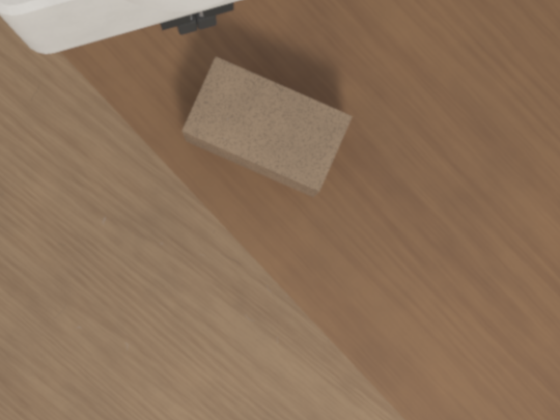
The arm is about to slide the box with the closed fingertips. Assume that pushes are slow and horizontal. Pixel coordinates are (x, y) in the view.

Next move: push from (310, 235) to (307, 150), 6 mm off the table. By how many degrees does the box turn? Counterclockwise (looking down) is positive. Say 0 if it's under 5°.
29

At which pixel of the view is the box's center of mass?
(266, 129)

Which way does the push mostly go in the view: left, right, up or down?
up
